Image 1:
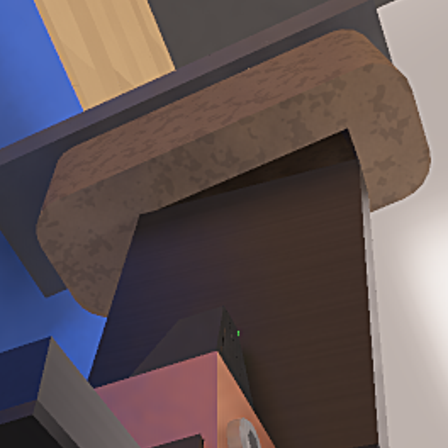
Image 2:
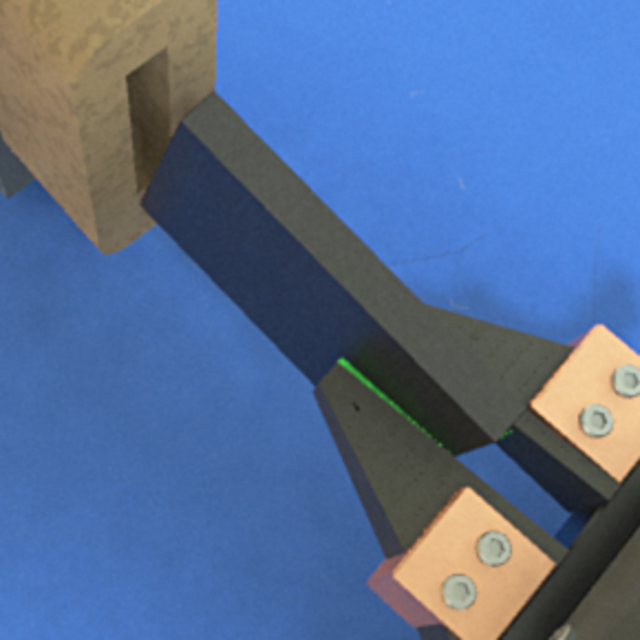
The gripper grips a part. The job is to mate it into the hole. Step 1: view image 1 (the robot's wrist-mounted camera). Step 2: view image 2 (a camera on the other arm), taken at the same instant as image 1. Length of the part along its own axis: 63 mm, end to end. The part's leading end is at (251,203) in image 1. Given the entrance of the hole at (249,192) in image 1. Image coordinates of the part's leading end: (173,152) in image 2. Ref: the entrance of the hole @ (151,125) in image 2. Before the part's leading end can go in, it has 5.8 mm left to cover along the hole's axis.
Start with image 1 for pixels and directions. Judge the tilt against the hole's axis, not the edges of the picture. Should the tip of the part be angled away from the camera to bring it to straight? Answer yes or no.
yes
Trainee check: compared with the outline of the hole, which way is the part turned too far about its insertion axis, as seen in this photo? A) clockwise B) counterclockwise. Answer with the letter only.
A
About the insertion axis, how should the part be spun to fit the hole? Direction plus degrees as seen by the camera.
CCW 4°
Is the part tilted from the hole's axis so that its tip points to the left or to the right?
right
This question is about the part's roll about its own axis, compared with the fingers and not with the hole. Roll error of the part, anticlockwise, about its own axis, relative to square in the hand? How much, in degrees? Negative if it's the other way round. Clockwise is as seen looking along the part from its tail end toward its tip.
-3
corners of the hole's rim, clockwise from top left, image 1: (138,217), (347,127), (361,166), (157,252)
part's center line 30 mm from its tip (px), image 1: (238,312)
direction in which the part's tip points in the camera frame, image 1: [0.05, -0.67, 0.74]
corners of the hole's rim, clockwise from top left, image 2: (125,75), (167,45), (172,167), (137,193)
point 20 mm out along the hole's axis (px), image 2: (233,215)
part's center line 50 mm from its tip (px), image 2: (400,384)
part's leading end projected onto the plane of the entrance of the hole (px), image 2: (149,126)
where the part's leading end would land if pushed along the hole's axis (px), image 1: (248,191)
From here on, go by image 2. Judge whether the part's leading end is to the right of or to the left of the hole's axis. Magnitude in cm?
left, 0.03 cm
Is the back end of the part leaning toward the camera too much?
No
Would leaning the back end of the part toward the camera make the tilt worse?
No
